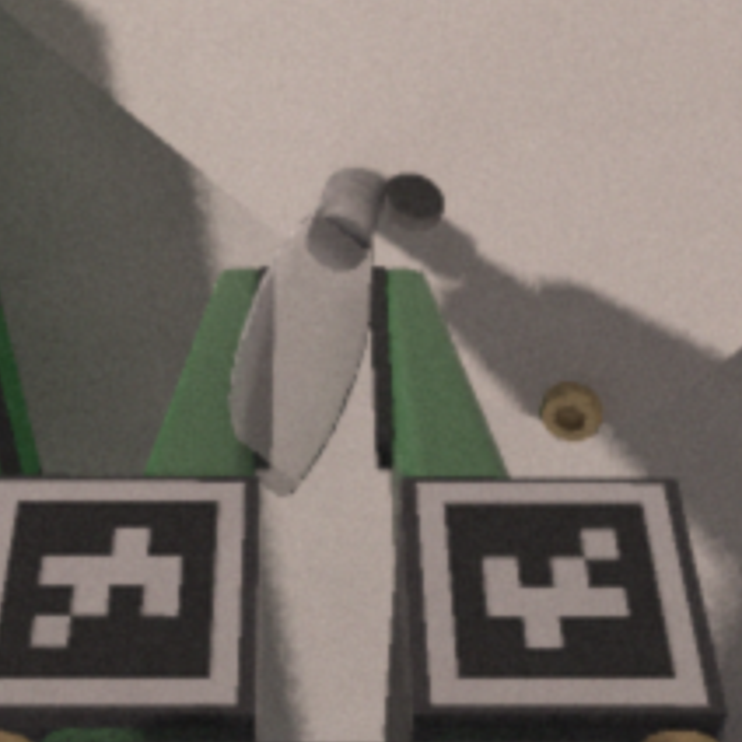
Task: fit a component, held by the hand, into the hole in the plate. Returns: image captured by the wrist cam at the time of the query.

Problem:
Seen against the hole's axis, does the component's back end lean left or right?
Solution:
Right

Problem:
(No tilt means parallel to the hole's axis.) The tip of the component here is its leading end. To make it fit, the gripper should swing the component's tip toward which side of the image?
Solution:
Right

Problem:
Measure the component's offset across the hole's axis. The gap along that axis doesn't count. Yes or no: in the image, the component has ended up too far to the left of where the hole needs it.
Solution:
Yes

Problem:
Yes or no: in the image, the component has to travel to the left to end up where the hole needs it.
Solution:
No

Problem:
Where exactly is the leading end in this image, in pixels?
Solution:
[355, 193]

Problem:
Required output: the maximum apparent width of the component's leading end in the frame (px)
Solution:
61

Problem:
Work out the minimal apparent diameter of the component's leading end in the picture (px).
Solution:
52

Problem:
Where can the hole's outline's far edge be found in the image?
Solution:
[400, 227]

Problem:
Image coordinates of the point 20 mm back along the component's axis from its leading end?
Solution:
[309, 325]

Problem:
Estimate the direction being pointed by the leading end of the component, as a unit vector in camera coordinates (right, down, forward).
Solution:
[0.18, -0.40, 0.90]

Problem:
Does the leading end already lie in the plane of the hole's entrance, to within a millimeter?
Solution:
Yes

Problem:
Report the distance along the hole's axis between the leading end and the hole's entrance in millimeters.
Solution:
0.7 mm

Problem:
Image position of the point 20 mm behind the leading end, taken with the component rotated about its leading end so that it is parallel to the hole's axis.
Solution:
[294, 323]

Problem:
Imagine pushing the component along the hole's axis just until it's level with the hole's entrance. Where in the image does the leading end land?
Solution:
[356, 189]

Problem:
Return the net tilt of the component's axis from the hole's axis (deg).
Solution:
3
